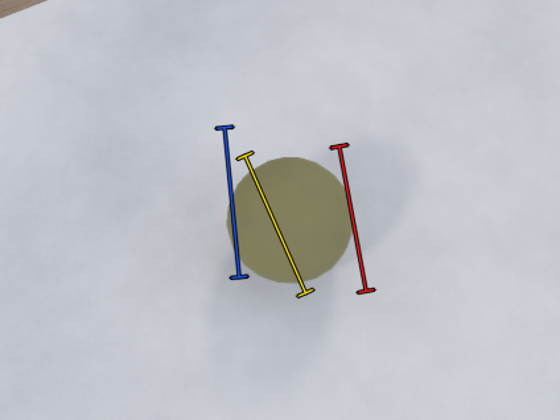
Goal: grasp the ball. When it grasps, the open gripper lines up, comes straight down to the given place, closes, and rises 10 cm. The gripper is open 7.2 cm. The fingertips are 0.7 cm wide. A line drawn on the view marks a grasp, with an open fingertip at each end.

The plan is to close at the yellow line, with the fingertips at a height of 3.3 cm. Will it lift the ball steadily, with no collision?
Yes.
